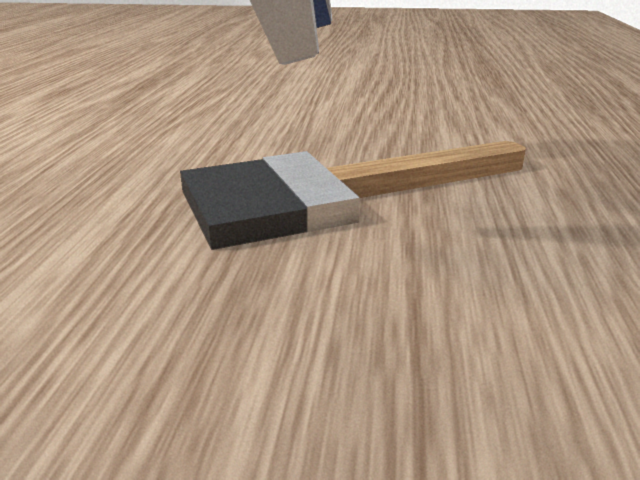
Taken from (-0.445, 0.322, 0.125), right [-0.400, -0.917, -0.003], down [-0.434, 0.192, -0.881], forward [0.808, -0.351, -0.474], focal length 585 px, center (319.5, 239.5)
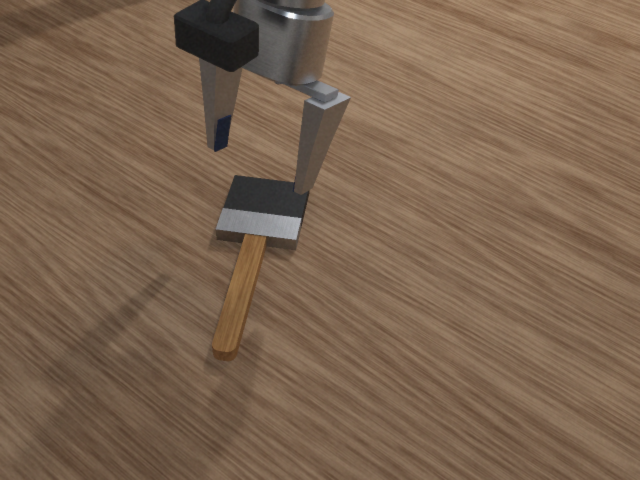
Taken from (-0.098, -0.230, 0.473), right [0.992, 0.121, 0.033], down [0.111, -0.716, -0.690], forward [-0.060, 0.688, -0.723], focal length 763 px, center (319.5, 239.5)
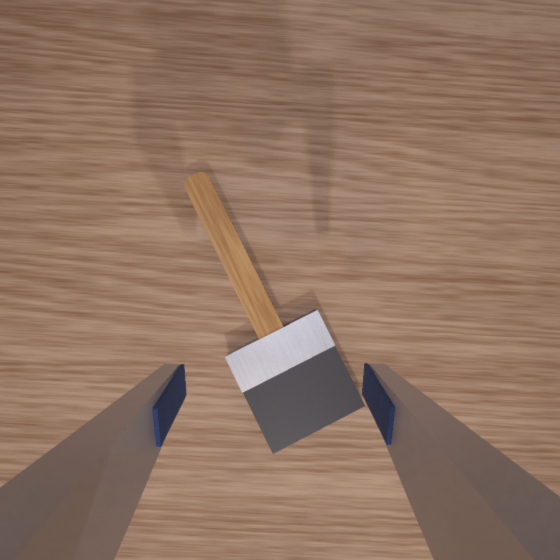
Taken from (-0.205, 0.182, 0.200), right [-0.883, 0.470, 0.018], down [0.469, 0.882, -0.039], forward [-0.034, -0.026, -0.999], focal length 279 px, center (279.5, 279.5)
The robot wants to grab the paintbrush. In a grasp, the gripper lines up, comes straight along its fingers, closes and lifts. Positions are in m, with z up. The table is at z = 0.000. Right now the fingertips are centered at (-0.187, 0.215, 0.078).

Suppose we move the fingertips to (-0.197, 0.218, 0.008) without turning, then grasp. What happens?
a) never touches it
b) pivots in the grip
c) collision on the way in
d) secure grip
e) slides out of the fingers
c

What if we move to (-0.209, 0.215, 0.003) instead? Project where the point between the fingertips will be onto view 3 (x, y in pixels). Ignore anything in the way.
(302, 330)

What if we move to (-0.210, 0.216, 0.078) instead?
(322, 355)
